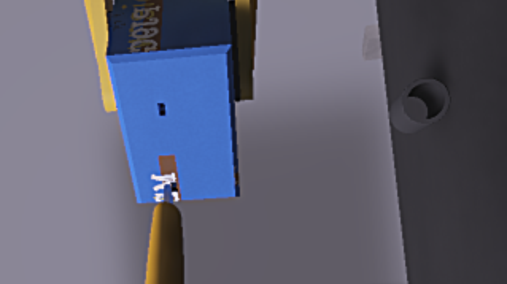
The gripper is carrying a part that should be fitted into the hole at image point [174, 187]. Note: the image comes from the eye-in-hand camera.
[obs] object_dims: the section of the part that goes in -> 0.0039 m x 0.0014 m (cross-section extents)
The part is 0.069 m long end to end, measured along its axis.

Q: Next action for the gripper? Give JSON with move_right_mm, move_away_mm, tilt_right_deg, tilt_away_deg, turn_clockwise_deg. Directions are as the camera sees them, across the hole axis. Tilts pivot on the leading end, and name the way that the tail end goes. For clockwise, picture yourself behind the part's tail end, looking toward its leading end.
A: {"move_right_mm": 1.5, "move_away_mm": 25.7, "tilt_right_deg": 0, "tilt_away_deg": 0, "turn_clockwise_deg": 5}

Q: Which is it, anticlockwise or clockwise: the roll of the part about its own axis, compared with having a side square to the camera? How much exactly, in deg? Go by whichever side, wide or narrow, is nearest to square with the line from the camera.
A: Unclear from this view: somewhere between 8.0 degrees clockwise and 31.0 degrees anticlockwise. I'd look again from closer, or from another side.

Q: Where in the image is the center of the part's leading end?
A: (168, 189)

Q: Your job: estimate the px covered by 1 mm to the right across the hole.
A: 3.4

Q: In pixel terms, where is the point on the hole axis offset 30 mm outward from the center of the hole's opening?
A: (172, 266)

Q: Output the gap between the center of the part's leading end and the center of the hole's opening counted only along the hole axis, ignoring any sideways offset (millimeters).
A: 27.6

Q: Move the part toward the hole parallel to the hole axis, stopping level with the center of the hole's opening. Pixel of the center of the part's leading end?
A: (171, 117)

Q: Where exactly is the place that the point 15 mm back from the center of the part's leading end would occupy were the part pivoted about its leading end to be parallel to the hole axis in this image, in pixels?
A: (167, 236)

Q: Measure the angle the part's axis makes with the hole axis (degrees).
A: 0.0
